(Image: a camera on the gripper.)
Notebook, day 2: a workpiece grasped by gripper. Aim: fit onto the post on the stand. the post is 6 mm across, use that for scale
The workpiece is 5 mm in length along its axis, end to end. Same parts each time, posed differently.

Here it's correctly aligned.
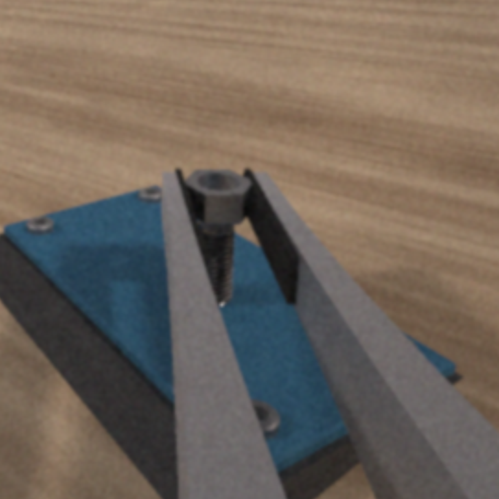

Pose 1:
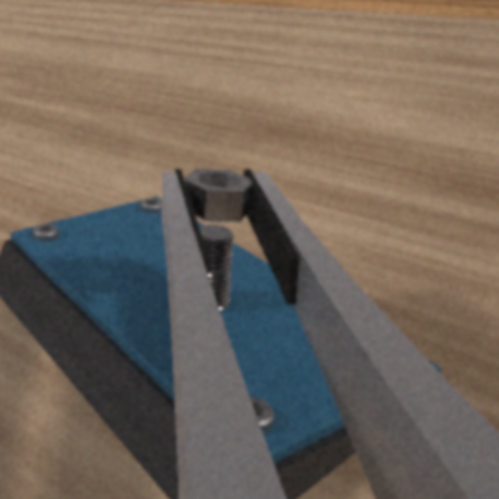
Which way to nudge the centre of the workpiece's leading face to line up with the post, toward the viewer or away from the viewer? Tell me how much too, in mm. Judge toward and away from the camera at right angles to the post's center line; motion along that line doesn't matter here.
5.3 mm away
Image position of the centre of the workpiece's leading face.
(216,209)
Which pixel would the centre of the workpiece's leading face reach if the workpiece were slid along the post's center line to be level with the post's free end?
(214,246)
